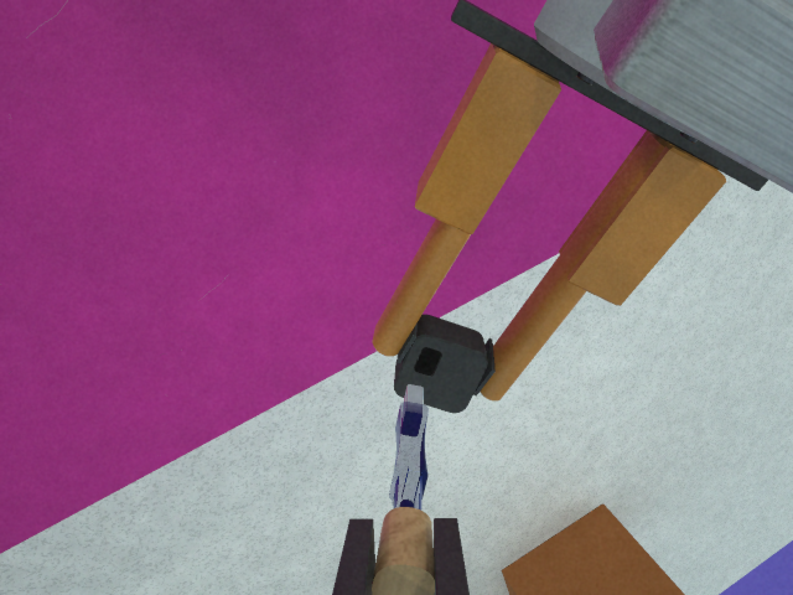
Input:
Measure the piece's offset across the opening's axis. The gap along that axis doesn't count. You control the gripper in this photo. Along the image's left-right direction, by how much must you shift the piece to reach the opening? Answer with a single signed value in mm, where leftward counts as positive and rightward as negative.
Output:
-5 mm
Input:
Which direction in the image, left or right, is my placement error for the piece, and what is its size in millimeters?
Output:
Left, 5 mm
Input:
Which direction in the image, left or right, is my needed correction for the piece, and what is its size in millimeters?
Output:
Right, 5 mm
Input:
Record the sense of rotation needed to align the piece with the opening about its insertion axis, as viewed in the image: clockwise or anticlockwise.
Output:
clockwise
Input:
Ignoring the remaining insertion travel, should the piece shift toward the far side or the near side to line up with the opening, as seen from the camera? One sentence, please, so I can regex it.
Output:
It should shift toward the near side.
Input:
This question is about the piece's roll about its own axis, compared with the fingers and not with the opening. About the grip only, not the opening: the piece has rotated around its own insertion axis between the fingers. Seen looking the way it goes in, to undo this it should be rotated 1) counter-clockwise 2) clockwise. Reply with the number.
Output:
1
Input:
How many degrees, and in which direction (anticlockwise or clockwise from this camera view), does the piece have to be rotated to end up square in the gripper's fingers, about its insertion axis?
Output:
12°, anticlockwise
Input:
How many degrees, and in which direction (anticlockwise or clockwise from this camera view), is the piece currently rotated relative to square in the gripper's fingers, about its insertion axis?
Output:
12°, clockwise
